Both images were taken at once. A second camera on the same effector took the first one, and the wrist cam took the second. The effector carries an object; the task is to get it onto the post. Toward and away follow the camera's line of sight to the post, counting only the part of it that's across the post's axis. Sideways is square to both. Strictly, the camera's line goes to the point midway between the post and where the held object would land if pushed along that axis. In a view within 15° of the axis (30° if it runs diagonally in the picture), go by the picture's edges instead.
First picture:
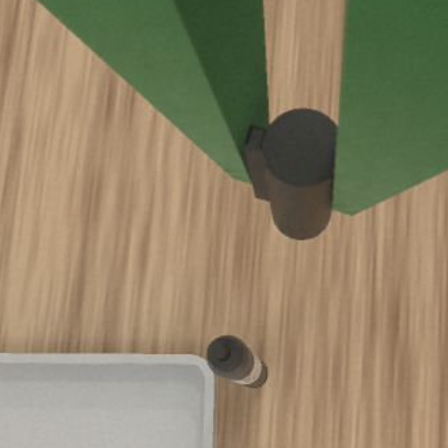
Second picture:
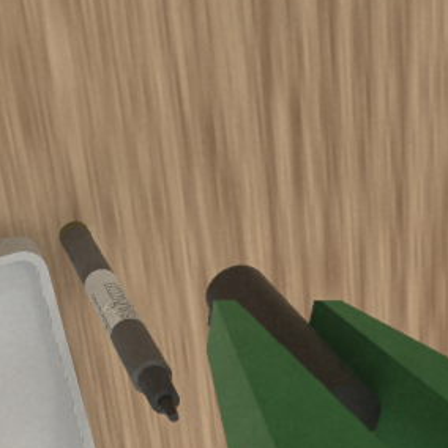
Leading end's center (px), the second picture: (235, 291)
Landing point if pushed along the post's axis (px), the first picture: (301, 215)
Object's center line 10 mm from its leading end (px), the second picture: (257, 318)
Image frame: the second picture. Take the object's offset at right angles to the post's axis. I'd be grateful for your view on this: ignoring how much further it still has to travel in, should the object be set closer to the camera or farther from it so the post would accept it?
farther
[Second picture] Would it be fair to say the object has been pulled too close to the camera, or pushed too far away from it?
pulled
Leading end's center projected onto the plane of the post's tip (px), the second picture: (229, 284)
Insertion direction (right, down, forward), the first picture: [0.01, 0.22, 0.98]
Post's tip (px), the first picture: (218, 350)
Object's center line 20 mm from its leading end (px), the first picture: (302, 184)
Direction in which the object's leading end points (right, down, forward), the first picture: [0.00, 0.19, 0.98]
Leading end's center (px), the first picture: (301, 211)
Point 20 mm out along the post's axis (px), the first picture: (204, 341)
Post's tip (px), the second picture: (174, 417)
